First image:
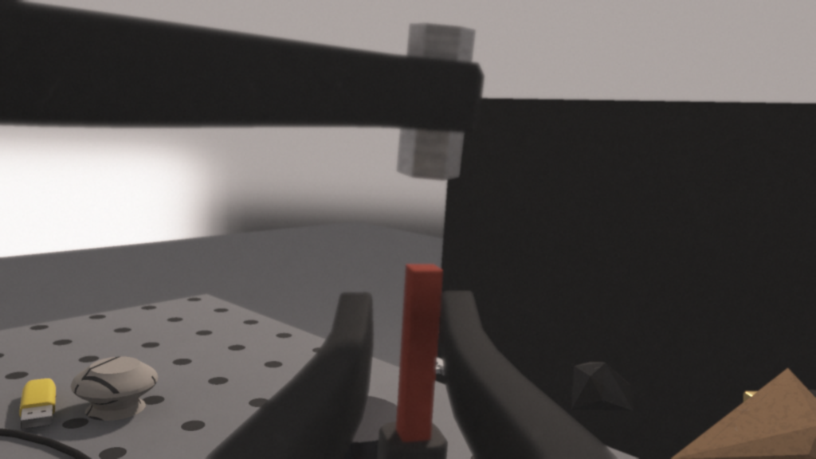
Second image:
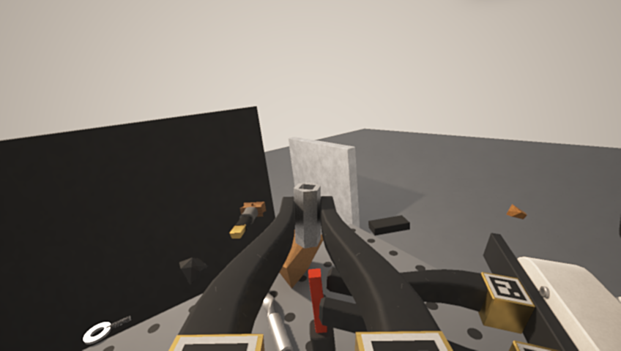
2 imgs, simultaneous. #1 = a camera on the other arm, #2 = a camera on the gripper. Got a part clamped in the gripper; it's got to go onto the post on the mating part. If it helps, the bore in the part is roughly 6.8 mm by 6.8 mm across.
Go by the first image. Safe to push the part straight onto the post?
Not yet. Swing the part's tail end 2 deg to the left and 5 deg further from the camera, pivoting on its bottom. Roll it 17 deg anticlockwise, as seen from its tail end. Shift the part 1.1 mm nearer to the camera. Then slide it straight on.
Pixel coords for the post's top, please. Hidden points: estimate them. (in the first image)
(424, 267)
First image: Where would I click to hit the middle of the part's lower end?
(427, 174)
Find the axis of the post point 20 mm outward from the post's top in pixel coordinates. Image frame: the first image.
(430, 171)
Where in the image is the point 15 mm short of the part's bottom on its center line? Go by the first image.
(435, 100)
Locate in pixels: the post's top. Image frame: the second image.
(314, 273)
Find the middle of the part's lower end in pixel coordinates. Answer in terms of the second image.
(308, 241)
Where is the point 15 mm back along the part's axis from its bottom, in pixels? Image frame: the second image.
(307, 214)
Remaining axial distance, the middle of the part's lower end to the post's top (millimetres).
19.2 mm
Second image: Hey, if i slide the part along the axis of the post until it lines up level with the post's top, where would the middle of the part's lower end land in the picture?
(312, 273)
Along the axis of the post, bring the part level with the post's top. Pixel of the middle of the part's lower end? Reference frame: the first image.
(421, 266)
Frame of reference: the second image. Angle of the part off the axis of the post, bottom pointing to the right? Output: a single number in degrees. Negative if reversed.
-6
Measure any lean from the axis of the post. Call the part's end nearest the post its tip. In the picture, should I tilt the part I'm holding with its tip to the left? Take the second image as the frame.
No
